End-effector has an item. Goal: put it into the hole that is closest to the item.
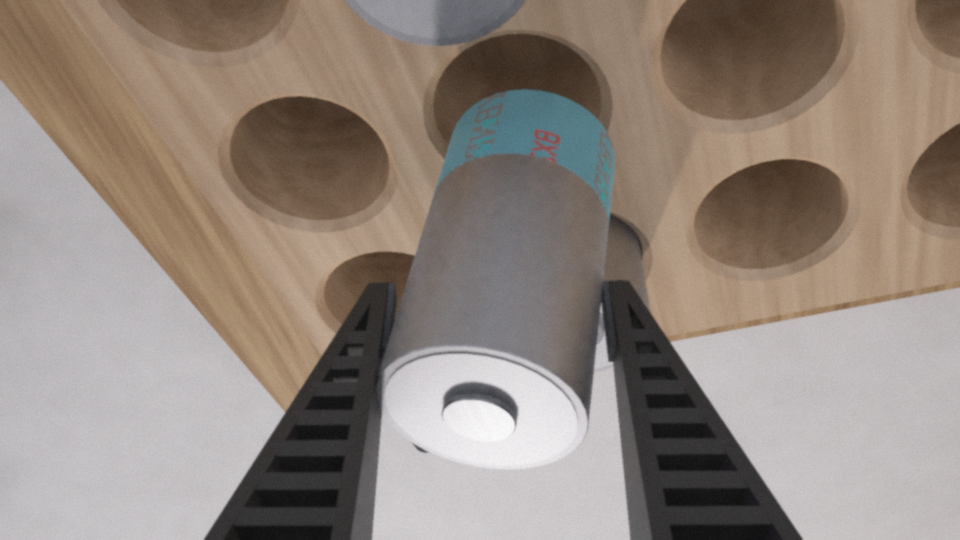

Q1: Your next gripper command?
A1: Tilt the item's back end 9° right, pivoting on its tip. Move the item 2.5 mm left and 5.2 mm closer to the camera. Then slide it straight in.
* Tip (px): (531, 157)
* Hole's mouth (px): (517, 114)
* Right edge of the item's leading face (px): (615, 161)
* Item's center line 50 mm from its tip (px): (491, 356)
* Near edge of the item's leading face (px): (529, 88)
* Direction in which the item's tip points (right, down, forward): [0.17, -0.73, 0.67]
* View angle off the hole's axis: 36°
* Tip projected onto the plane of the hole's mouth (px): (530, 134)
